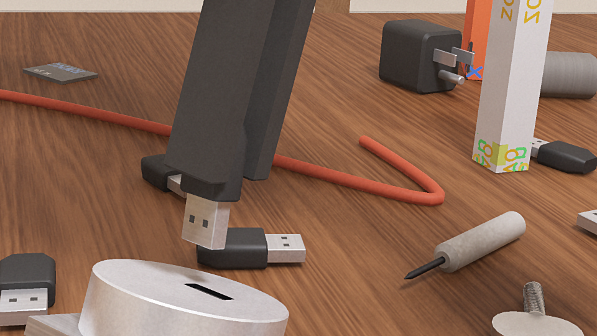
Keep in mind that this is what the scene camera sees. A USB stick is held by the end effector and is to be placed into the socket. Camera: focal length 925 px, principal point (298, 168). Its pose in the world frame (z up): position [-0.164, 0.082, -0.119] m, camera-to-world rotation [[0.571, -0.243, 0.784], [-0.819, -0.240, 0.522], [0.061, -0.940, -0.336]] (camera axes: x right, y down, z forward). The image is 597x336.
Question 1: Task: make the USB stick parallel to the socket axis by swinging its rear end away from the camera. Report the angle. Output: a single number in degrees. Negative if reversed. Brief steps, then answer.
If it were straight, the USB stick would be seen about 81° from end-on
It's seen about 78° from end-on
Its rear end leans 81 - 78 = 3° nearer to the camera, so its leading end points further from the camera
Answer: 3
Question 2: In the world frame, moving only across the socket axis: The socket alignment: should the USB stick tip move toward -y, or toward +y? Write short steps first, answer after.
Move to the right ≈ 4.3 mm, along [0.55, -0.81, -0.20]
Move further from the camera ≈ -6.0 mm, along [0.77, 0.58, -0.28]
y: 4.3 × -0.81 + -6.0 × 0.58 = -7.0 mm
Answer: -y
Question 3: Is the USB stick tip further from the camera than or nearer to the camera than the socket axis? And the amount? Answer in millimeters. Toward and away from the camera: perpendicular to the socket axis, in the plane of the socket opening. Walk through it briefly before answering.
Leading end at (202, 243), socket at (208, 291)
Gap along the axis ≈ 9.9 mm
Pushed straight in, it lands at (192, 282)
Its miss has a component of 5.0 px further from the camera
Scale that way ≈ 0.83 px/mm
Offset = 5.0 / 0.83 = 6.0 mm
Answer: 6.0 mm further
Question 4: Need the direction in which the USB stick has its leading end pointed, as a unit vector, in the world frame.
[-0.24, -0.06, -0.97]
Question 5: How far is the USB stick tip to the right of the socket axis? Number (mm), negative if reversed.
-4.3
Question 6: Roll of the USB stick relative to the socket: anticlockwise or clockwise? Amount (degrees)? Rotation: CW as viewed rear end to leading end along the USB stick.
13° clockwise
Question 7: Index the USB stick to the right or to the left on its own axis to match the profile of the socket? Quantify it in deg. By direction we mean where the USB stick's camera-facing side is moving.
13° right
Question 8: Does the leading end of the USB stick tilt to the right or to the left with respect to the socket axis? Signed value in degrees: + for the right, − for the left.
6
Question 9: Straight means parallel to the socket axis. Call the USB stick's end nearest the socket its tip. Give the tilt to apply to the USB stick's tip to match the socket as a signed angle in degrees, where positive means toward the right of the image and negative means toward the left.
-6°
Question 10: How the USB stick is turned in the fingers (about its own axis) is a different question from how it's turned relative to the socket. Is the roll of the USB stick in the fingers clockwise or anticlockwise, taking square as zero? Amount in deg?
17° clockwise
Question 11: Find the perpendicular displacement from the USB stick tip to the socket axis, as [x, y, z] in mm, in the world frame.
[-2.2, -7.0, 0.8]
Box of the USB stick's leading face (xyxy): [180, 237, 225, 250]
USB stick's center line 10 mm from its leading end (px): (208, 203)
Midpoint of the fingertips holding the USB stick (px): (216, 173)
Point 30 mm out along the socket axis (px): (239, 170)
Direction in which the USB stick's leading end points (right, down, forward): [-0.15, 0.98, 0.11]
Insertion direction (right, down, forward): [-0.25, 0.97, 0.05]
